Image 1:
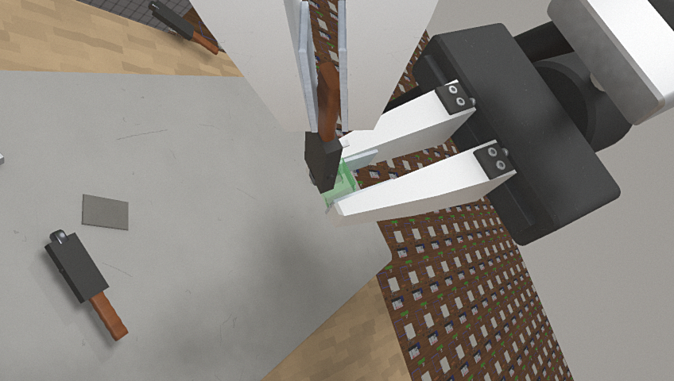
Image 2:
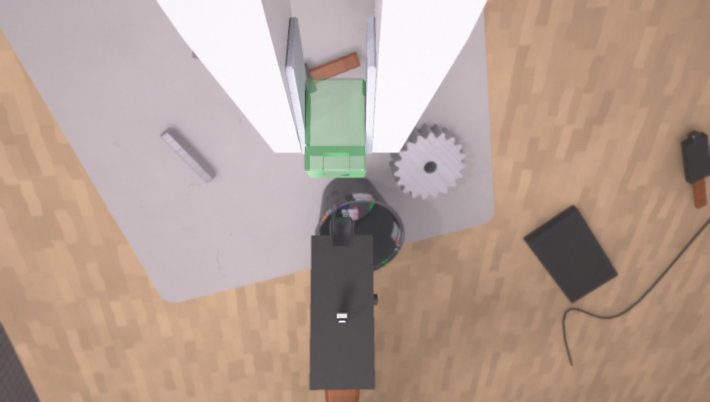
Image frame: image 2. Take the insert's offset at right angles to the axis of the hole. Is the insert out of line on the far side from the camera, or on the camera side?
On the far side from the camera, 7.0 mm.

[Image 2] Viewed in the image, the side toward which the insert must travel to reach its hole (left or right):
Left

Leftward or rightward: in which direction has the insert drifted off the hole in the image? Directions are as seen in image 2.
Rightward

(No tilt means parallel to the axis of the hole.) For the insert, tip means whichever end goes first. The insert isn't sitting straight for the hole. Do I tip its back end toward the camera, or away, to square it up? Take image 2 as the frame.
Away

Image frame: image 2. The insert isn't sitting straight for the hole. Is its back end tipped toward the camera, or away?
Toward

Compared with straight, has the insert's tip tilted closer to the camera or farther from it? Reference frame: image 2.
Farther from the camera.
